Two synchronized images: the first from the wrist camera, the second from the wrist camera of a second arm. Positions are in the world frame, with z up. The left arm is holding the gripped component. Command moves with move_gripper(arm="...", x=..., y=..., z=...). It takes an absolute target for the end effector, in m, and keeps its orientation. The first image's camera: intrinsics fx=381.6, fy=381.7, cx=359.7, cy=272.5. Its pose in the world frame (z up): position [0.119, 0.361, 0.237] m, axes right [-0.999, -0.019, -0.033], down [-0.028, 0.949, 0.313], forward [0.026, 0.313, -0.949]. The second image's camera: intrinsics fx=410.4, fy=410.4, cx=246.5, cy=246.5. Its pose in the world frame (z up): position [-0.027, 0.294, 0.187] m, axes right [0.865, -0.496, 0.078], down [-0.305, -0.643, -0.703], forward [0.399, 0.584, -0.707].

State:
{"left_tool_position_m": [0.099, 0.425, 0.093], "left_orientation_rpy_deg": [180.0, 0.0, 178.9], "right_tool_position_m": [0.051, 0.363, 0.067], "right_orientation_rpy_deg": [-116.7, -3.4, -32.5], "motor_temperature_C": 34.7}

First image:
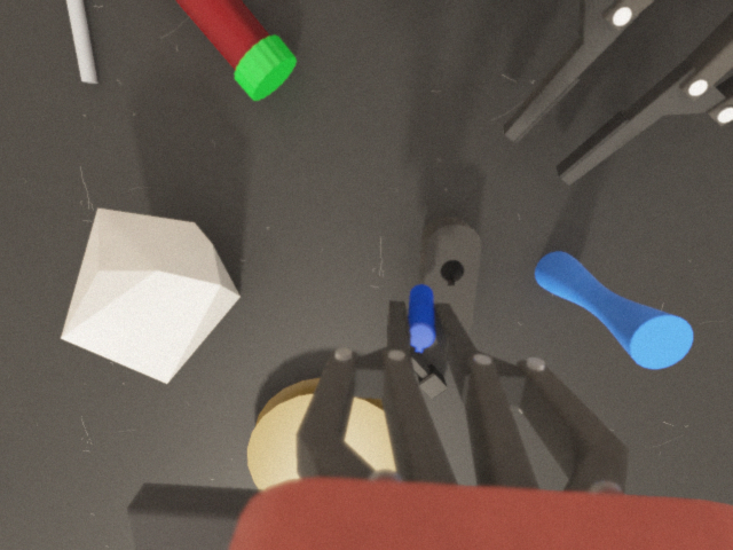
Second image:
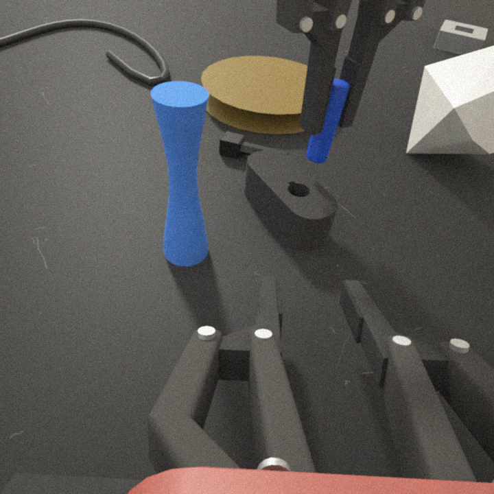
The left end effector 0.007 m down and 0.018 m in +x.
move_gripper(arm="left", x=0.117, y=0.425, z=0.086)
